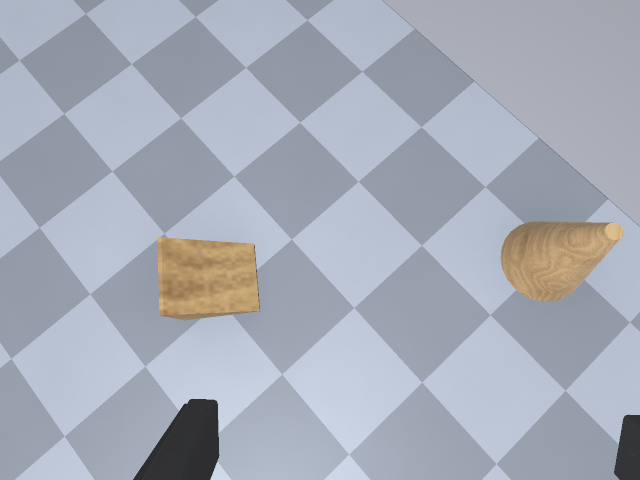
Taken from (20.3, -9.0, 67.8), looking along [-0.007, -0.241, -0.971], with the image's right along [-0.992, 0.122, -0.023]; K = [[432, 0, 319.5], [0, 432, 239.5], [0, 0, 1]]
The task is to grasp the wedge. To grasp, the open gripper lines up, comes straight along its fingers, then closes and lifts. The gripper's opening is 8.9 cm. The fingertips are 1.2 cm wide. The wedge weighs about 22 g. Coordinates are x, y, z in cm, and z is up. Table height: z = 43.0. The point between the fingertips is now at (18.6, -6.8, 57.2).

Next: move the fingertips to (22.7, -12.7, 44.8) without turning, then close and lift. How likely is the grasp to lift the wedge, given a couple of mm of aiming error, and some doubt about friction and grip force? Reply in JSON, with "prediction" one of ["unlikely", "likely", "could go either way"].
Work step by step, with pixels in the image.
Open fingertips: (195, 279) and (360, 284)
Their height above the table: 1.8 cm
Way in: a finger hits the wedge at (163, 305).
Answer: {"prediction": "unlikely"}
